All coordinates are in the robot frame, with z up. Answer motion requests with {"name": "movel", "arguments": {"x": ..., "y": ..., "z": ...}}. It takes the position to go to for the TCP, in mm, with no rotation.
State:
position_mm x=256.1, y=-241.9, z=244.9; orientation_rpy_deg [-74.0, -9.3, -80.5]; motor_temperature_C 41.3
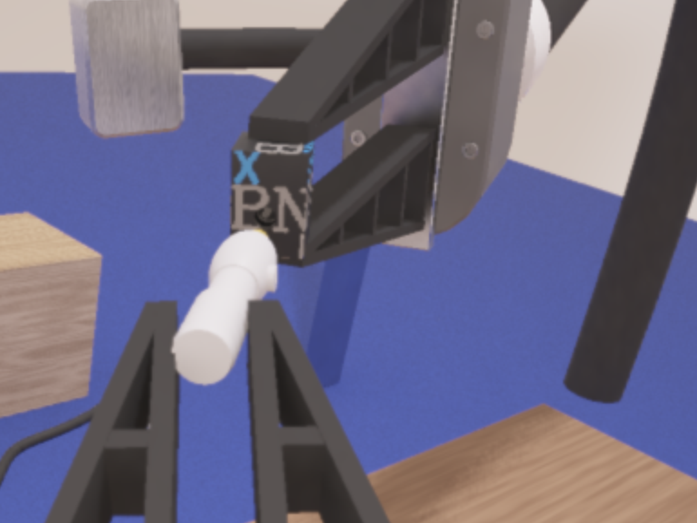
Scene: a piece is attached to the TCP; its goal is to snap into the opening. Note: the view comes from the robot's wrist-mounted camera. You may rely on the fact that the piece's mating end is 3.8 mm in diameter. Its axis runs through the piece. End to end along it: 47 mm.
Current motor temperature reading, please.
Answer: 41.3 C
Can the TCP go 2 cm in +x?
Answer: {"name": "movel", "arguments": {"x": 276.1, "y": -241.9, "z": 244.9}}
